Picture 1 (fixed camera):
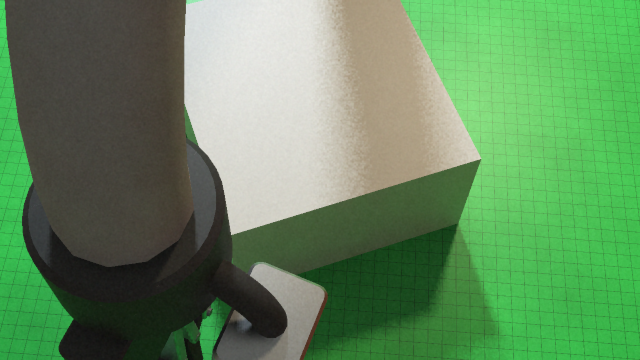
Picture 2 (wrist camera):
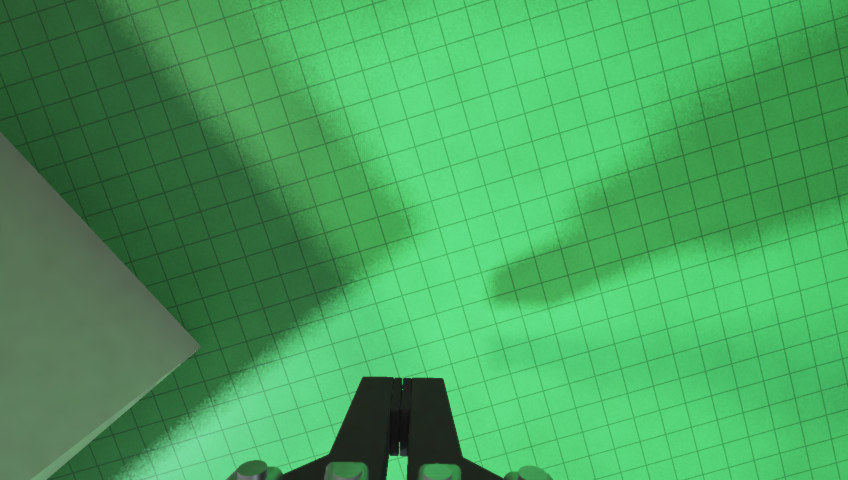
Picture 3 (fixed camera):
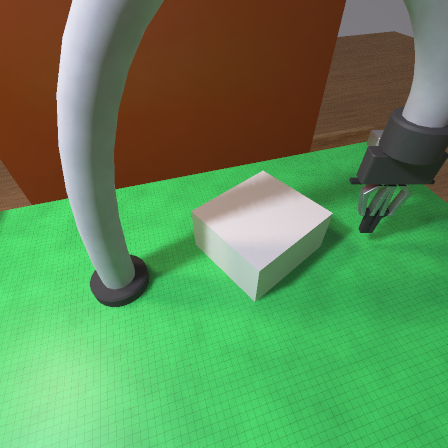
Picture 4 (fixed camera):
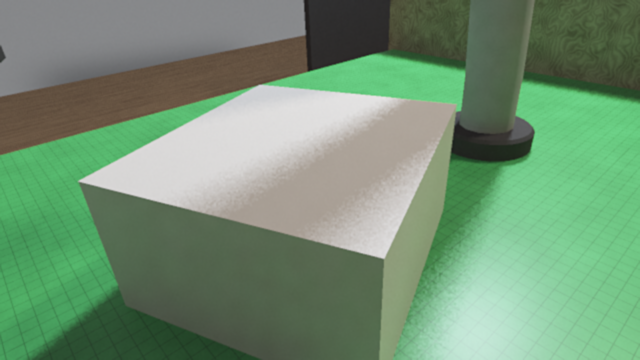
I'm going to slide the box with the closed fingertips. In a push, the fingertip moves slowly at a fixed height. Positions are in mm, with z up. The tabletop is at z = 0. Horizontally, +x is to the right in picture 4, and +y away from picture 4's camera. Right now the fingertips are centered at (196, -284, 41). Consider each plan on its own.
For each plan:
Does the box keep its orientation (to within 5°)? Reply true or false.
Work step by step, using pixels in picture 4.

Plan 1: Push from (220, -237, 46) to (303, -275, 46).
Center of mass: (301, 198)
Path: (53, 227) to (177, 267)
Looking along the push, its line passes 84 mm right of the center of mass.
Pushing on the right turns it counterclockwise.
Answer: false

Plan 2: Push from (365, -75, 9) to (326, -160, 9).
Center of mass: (301, 198)
Path: (312, 153) to (261, 202)
Looking along the push, its line passes 53 mm right of the center of mass.
Pushing on the right turns it counterclockwise.
Answer: false
